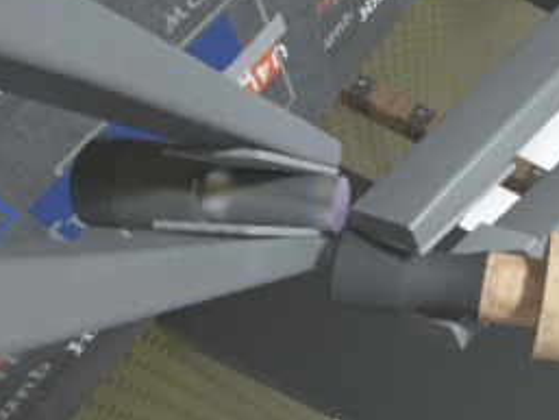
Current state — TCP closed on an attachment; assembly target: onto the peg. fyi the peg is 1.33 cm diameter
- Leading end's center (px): (341, 266)
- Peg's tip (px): (340, 204)
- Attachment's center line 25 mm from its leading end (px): (448, 280)
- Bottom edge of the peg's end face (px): (336, 232)
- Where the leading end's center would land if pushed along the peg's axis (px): (333, 265)
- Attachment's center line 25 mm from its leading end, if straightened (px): (448, 275)
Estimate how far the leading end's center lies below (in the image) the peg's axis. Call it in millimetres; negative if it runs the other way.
+14.6
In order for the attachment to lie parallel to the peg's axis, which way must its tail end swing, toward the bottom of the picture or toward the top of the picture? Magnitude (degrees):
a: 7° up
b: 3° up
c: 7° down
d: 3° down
b
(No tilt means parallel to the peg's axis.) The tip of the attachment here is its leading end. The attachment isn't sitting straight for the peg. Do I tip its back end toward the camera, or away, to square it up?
Toward
